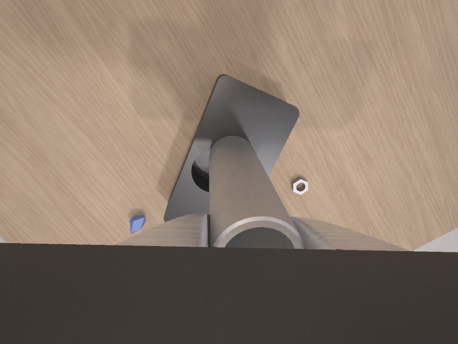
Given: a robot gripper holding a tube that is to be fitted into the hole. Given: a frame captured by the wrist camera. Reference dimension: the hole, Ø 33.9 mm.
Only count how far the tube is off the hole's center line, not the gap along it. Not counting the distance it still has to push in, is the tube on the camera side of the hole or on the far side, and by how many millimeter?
On the camera side, 9 mm.
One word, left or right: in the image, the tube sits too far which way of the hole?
right
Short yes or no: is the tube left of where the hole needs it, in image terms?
No
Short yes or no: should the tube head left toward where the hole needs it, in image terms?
Yes
